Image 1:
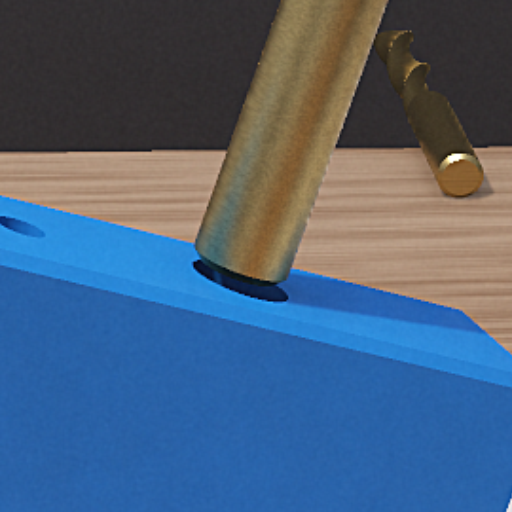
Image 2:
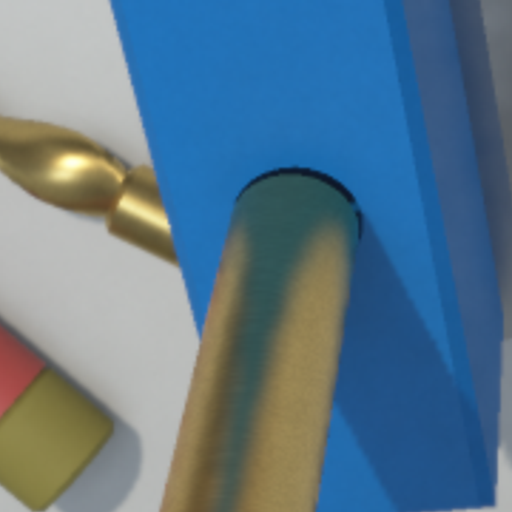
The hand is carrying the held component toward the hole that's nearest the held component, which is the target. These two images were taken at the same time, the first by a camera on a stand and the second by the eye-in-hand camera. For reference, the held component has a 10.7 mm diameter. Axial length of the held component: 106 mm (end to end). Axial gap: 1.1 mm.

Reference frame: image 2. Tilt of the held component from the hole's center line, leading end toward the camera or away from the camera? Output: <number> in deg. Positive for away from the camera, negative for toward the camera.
0

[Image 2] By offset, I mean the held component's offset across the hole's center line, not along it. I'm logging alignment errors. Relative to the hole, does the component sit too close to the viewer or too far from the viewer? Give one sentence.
It sits too close to the viewer.
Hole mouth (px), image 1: (240, 280)
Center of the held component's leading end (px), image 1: (237, 270)
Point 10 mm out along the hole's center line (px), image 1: (271, 194)
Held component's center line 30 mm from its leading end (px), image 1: (330, 9)
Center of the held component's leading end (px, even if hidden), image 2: (296, 221)
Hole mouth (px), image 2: (297, 221)
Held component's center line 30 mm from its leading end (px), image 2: (250, 452)
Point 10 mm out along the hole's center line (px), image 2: (285, 291)
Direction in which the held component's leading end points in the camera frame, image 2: [0.01, -0.54, 0.84]
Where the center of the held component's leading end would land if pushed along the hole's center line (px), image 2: (297, 214)
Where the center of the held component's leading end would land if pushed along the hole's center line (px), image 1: (234, 279)

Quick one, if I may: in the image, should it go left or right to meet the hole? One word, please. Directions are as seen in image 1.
right

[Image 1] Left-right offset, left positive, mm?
0.7 mm
